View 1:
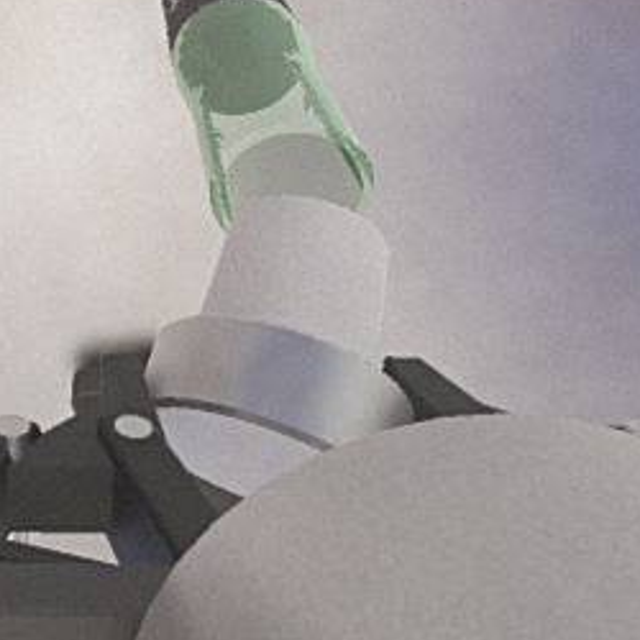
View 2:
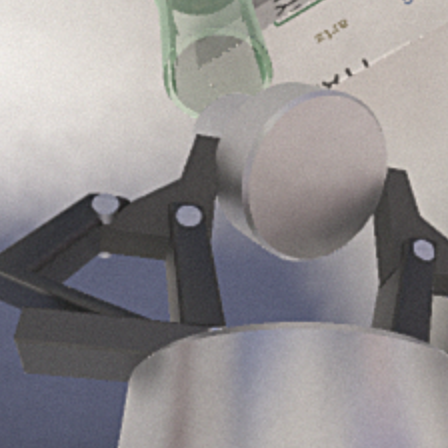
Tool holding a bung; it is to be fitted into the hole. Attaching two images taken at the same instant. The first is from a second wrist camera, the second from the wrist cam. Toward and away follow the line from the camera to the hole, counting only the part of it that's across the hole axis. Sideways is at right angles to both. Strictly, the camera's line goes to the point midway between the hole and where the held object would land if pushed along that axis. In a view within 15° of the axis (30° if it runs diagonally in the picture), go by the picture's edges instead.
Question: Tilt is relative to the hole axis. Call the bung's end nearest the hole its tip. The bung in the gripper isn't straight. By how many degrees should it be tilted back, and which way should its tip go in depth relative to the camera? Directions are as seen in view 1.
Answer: 18°, tip away from the camera
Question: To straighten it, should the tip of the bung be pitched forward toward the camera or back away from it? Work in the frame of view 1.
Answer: The tip should be pitched back away from the camera.
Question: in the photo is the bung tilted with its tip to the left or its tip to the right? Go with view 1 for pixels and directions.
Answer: right
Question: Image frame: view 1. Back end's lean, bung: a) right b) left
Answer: b
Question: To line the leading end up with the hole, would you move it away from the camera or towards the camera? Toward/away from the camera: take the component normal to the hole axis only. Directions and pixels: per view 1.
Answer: Away
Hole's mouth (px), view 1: (290, 192)
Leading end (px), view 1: (306, 239)
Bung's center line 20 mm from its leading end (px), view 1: (283, 343)
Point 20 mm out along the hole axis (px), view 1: (312, 250)
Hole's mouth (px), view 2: (219, 77)
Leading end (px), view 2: (234, 140)
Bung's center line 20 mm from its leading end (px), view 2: (273, 158)
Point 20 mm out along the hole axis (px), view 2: (227, 119)
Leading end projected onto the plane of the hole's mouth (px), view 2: (224, 91)
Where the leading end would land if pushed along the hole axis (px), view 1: (281, 172)
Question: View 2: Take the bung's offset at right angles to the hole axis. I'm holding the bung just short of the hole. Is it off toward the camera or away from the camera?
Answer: It's off away from the camera.
